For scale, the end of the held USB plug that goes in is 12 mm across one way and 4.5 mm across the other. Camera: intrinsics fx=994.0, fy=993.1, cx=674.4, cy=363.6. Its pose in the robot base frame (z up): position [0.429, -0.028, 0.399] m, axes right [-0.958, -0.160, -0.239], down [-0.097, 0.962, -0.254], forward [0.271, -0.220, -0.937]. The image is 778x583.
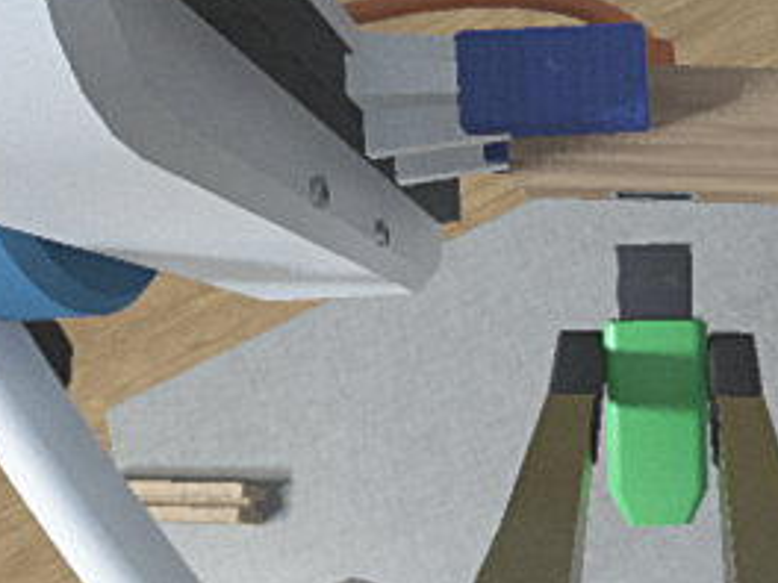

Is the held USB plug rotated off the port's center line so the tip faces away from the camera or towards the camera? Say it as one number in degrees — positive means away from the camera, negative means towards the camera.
-11
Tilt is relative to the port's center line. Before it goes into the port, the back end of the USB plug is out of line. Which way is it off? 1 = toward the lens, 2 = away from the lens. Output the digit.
2
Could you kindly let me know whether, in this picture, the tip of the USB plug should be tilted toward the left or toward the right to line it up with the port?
The tip should be tilted toward the right.
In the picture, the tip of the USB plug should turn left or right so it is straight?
right
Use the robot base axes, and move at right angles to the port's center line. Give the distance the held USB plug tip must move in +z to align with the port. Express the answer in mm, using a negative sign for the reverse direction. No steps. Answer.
-7.8
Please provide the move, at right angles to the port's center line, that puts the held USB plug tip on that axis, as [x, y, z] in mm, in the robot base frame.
[2.5, -1.4, -7.8]
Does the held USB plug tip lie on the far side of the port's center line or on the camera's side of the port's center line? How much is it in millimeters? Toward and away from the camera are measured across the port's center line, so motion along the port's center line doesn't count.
Hard to tell from this view: somewhere between 11.0 mm to the camera's side and 1.0 mm to the camera's side. I'd look again from closer, or from another side.
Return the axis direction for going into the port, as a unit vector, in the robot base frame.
[0.09, -0.98, 0.20]
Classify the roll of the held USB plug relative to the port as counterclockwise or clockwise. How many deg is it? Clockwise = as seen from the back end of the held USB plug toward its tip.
0°
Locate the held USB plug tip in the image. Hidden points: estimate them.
[653, 243]
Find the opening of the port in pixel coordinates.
[654, 196]
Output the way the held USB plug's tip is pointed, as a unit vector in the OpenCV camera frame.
[-0.02, -0.99, -0.14]
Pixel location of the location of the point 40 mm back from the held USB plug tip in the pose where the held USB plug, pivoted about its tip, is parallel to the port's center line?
[647, 497]
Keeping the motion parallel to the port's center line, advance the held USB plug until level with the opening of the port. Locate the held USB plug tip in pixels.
[654, 184]
